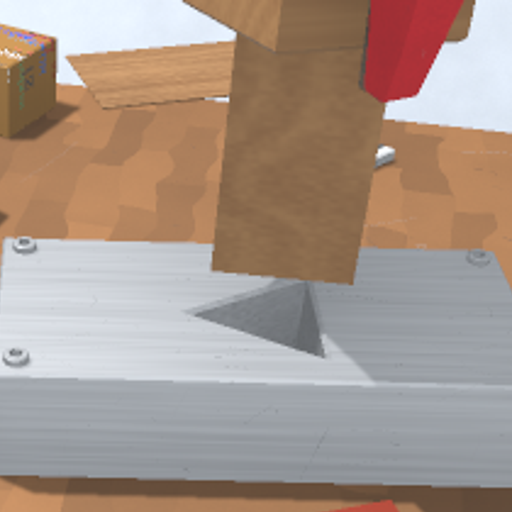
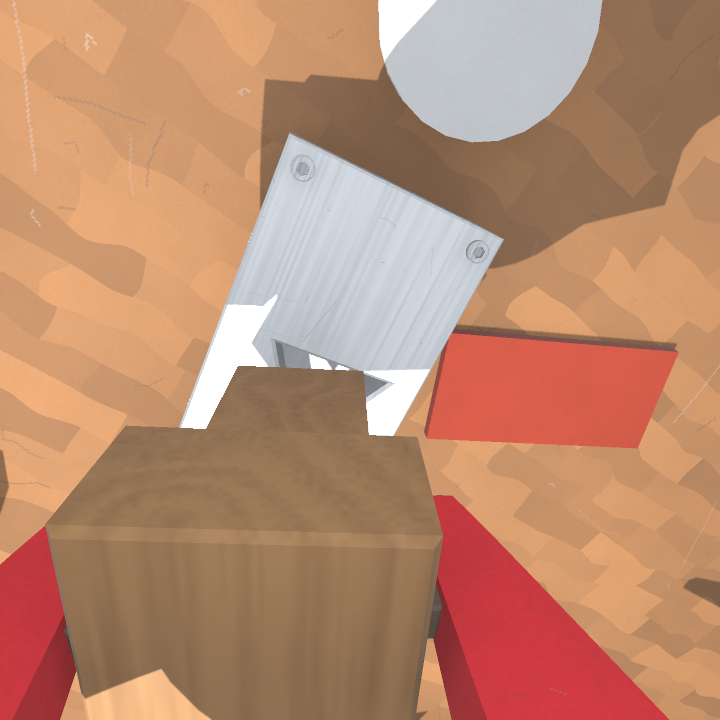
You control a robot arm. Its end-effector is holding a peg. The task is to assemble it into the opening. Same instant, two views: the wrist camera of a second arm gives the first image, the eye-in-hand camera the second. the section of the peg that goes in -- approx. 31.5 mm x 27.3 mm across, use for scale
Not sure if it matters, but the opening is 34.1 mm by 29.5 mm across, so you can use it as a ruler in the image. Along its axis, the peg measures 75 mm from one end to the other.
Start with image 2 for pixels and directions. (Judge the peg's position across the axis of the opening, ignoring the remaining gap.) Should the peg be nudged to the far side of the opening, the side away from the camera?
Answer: Yes

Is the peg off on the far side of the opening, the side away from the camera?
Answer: No

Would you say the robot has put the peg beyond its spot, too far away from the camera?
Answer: No

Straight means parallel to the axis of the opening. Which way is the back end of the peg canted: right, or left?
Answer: It's canted left.

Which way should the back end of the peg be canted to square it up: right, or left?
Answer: It should be canted right.

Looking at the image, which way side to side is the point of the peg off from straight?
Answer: Right

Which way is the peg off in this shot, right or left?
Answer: It's off to the left.

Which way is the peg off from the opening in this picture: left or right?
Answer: left

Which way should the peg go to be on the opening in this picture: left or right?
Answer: right

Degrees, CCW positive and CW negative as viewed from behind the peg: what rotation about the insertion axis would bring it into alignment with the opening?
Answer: -21°

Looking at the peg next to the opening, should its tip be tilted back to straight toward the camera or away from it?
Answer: Its tip should be tilted back toward the camera.

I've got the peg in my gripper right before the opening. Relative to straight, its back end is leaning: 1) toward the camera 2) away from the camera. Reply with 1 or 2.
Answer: 1
